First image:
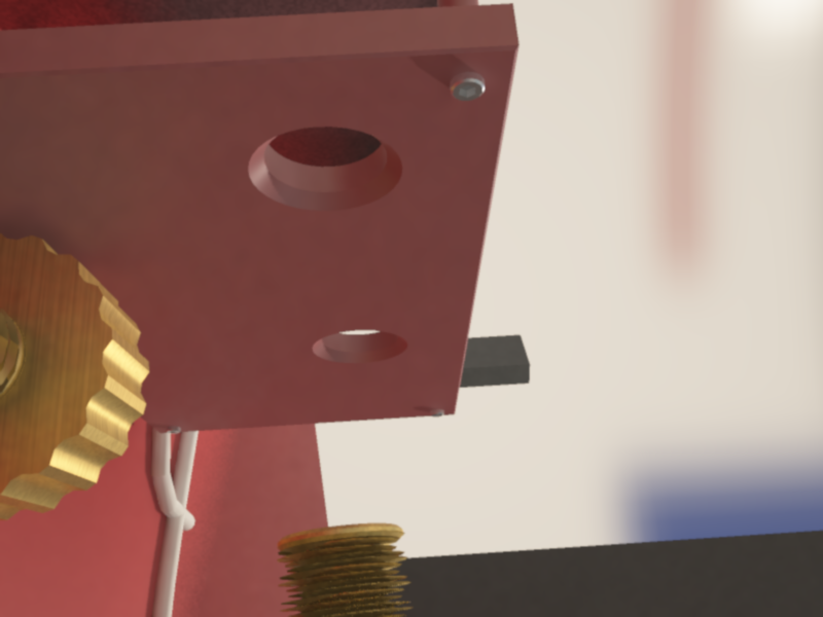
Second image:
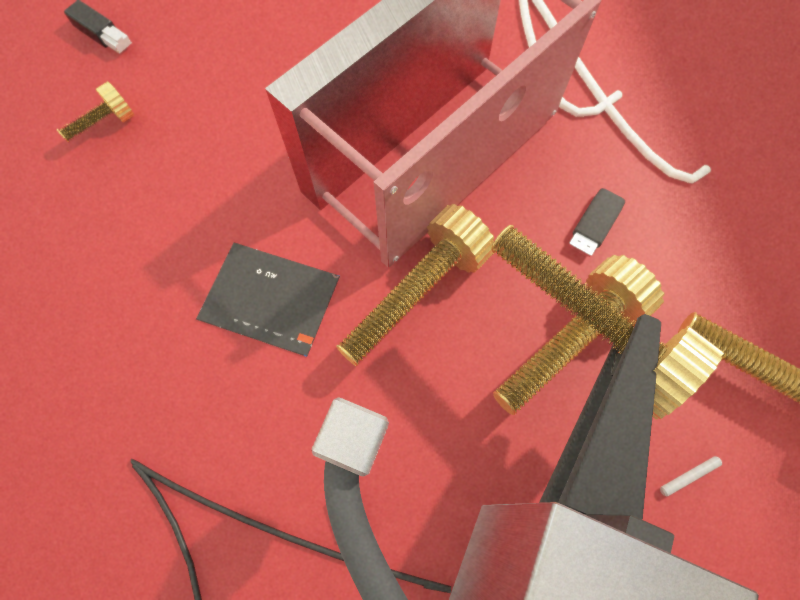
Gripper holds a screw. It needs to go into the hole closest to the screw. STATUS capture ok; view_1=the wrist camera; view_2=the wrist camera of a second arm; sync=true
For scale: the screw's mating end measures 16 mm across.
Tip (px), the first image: (340, 533)
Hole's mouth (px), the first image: (326, 172)
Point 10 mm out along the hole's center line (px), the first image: (327, 237)
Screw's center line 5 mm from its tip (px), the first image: (343, 576)
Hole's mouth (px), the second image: (418, 187)
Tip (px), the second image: (501, 237)
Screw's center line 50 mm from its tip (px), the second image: (587, 305)
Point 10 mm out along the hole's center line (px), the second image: (433, 200)
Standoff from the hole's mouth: 47 mm
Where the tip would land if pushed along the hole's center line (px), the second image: (429, 177)
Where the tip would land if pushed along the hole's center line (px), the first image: (331, 202)
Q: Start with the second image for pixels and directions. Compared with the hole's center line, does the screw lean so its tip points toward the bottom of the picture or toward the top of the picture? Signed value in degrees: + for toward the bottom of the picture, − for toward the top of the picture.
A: 1
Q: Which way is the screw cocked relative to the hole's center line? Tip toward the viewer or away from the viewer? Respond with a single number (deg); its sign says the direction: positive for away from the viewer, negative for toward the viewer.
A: 3
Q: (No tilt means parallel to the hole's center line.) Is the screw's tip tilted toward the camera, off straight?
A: No.
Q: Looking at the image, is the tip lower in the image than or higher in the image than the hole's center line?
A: Higher
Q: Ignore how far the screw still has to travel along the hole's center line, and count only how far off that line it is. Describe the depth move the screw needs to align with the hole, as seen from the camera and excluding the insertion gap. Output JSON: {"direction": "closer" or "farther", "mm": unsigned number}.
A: {"direction": "closer", "mm": 4}
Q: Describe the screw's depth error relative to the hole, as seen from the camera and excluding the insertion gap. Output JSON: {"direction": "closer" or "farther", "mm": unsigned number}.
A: {"direction": "farther", "mm": 4}
